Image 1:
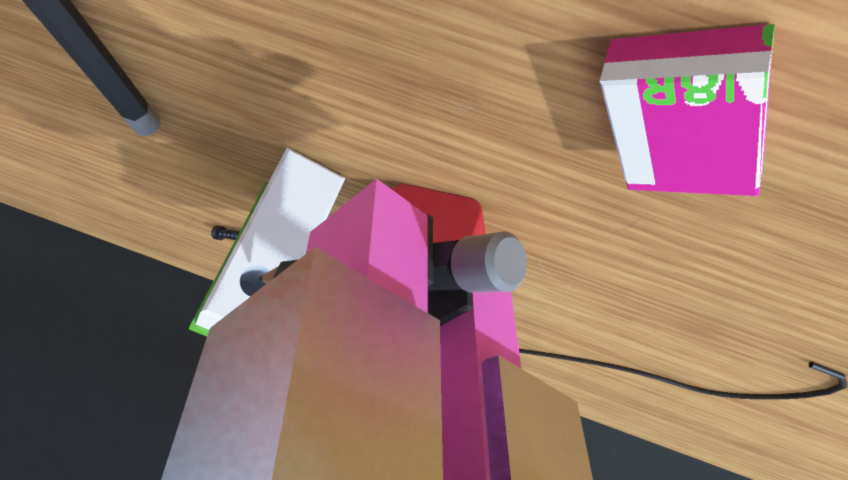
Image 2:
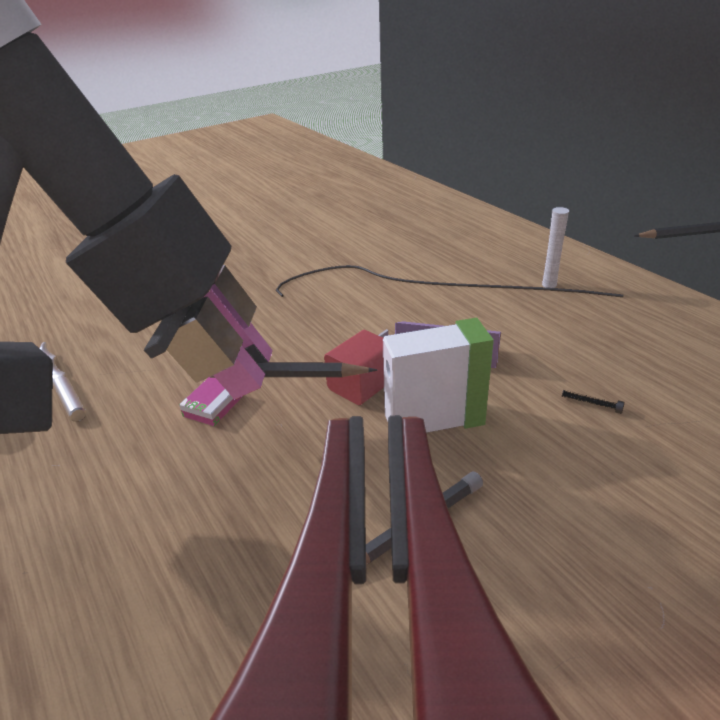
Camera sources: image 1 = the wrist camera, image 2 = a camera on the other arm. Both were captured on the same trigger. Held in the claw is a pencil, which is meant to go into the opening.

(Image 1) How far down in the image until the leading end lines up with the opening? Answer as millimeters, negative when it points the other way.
0
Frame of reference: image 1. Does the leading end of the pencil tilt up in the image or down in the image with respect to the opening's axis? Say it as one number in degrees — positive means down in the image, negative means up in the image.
-6
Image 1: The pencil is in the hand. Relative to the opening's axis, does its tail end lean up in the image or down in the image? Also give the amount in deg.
Down, 6°
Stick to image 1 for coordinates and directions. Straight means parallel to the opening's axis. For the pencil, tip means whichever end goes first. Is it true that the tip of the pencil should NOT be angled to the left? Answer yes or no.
yes
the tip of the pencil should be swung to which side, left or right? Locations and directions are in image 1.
right
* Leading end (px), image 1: (260, 278)
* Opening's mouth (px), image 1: (257, 281)
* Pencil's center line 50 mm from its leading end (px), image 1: (351, 272)
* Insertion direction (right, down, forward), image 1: [-0.41, 0.22, 0.89]
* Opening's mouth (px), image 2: (388, 368)
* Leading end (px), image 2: (377, 370)
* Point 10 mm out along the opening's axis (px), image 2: (370, 371)
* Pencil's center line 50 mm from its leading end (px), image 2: (288, 369)
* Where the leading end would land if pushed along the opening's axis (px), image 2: (388, 368)
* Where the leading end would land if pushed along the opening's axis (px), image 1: (257, 282)
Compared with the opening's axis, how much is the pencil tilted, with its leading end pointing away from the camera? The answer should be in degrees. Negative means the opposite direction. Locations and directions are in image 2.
-13
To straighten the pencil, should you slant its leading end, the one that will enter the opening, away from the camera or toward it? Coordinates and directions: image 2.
away
